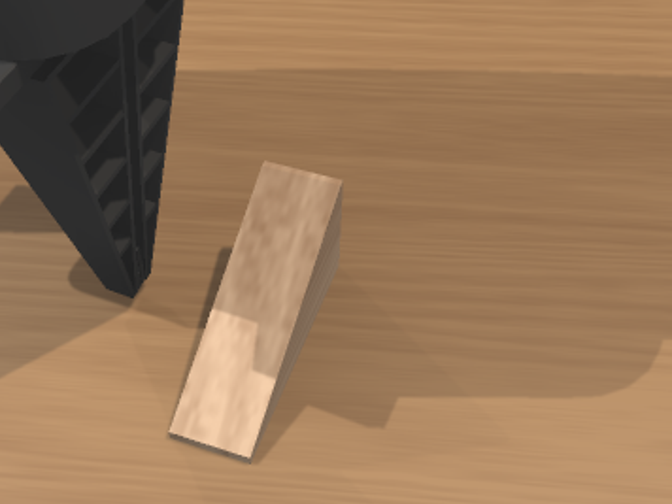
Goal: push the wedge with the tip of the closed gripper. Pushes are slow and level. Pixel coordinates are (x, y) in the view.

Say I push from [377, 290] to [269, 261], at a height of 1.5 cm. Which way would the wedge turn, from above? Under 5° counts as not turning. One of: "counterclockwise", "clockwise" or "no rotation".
counterclockwise
